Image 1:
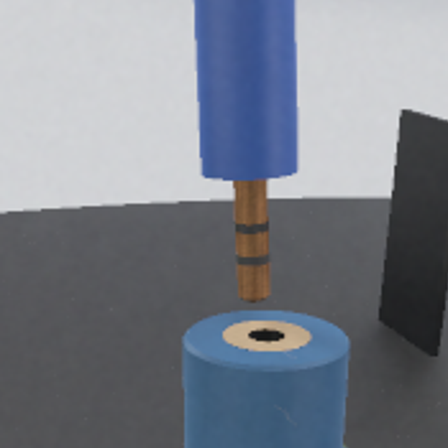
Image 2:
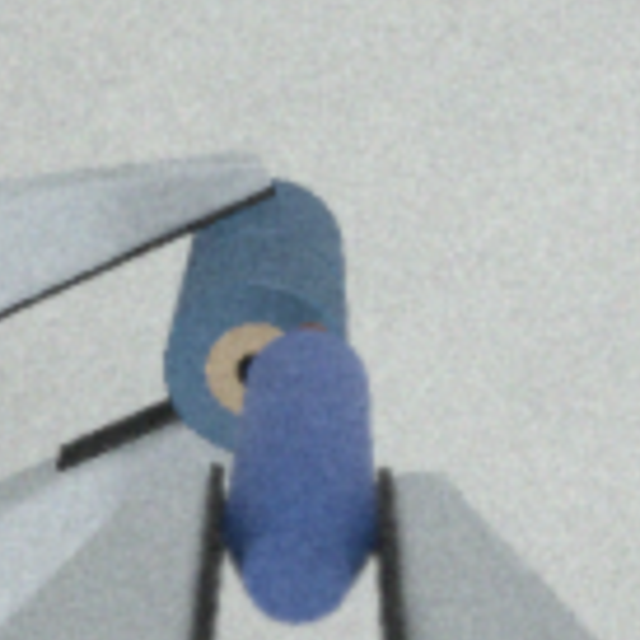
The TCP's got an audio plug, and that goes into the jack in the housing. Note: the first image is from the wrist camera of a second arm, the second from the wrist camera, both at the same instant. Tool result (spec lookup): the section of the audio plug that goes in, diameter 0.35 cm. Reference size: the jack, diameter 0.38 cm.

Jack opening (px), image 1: [266, 335]
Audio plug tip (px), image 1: [254, 298]
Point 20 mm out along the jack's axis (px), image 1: [273, 143]
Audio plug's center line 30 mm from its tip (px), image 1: [245, 19]
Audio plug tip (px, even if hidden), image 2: [310, 340]
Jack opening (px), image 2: [256, 371]
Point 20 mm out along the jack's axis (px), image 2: [248, 460]
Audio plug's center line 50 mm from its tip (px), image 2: [297, 570]
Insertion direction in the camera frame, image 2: [-0.07, -0.35, 0.93]
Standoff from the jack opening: 2.0 mm
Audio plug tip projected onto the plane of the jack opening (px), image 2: [310, 332]
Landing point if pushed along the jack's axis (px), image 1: [254, 316]
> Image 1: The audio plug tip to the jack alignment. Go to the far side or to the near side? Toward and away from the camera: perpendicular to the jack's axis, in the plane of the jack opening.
Near side
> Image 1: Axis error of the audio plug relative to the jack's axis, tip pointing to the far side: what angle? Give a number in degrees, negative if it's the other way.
-0.6
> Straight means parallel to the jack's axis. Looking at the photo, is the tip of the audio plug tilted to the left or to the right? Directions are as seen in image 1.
To the right.
